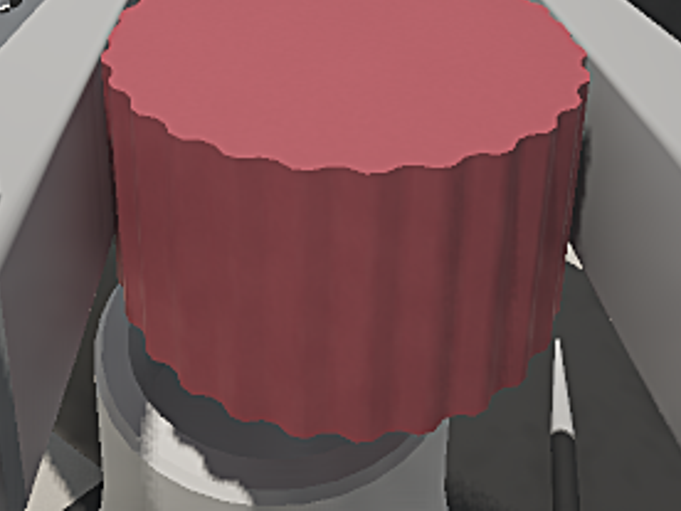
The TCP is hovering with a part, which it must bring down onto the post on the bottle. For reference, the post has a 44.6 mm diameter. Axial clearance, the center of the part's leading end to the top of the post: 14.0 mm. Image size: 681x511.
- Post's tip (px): (274, 318)
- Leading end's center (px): (334, 239)
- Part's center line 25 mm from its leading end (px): (339, 46)
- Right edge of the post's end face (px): (444, 324)
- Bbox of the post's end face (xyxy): [103, 208, 446, 489]
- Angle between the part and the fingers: 90°
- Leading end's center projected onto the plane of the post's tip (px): (331, 333)
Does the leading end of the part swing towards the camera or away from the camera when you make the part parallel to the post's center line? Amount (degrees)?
0°
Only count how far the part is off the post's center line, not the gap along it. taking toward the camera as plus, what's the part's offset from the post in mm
+2.1 mm
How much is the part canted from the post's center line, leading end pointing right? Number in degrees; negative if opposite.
0
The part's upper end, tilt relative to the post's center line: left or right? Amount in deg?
0°
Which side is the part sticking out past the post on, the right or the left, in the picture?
right
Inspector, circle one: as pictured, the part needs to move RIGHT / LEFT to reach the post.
Left
